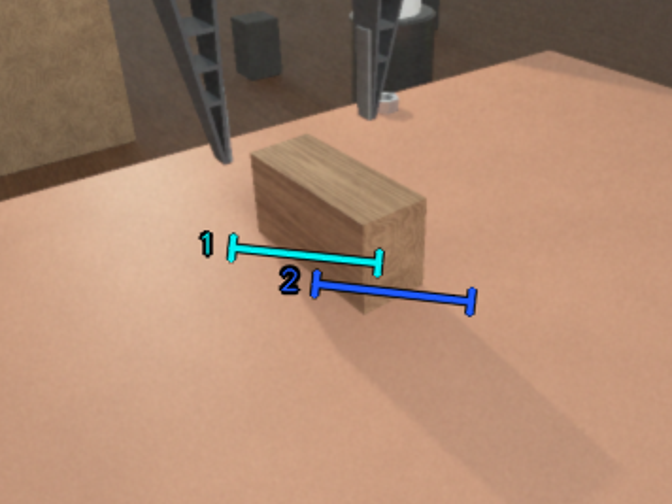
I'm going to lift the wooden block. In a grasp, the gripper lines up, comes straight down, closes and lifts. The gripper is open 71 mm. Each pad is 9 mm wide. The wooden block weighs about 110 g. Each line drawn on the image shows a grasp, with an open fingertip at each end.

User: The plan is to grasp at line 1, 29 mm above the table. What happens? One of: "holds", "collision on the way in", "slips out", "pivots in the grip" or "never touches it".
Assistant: collision on the way in
